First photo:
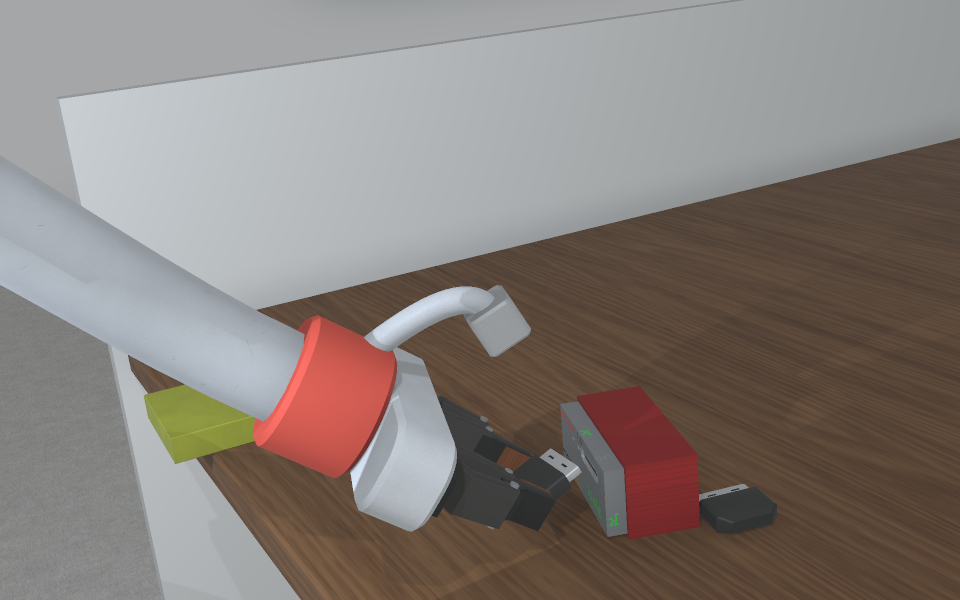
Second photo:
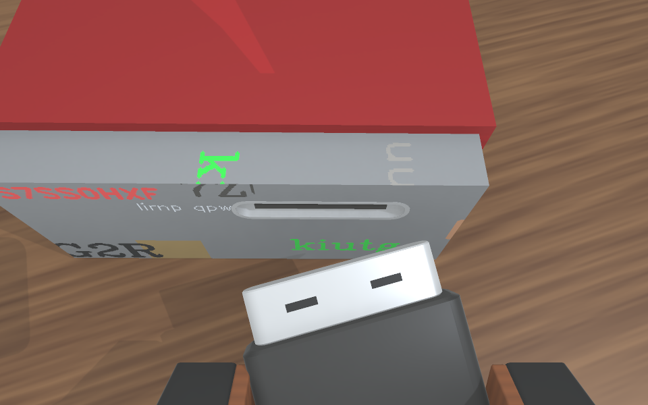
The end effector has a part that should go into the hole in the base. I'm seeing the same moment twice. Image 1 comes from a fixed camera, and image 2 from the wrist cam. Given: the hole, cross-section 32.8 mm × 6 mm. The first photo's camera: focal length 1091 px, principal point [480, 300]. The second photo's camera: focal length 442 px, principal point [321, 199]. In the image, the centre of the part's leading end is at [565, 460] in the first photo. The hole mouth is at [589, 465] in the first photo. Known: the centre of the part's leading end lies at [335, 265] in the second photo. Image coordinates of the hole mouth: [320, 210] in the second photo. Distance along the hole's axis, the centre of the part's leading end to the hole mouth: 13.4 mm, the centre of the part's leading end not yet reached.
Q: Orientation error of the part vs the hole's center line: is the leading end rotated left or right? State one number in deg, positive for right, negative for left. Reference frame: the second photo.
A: -15
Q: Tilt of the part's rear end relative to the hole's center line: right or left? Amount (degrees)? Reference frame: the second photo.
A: Right, 15 degrees
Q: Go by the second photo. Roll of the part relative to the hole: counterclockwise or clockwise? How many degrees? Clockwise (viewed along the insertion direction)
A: Counterclockwise, 1 degree
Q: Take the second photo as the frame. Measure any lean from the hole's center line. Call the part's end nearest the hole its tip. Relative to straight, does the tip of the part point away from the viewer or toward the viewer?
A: toward
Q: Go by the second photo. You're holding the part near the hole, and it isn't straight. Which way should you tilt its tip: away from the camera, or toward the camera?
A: away
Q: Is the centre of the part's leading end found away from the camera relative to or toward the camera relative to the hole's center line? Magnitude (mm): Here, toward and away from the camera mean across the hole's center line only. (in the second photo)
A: Toward, 7 mm
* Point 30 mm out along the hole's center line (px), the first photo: [535, 474]
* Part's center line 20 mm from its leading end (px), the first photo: [537, 483]
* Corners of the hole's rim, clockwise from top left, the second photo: [234, 203], [406, 204], [401, 217], [239, 216]
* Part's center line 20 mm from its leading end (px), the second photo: [367, 382]
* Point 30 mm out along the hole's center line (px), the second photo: [320, 375]
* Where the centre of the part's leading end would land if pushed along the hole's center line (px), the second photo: [334, 194]
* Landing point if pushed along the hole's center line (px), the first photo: [589, 456]
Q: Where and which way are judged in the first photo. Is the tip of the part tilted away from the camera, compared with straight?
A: Yes
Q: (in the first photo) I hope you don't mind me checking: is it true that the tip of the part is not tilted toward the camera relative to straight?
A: Yes
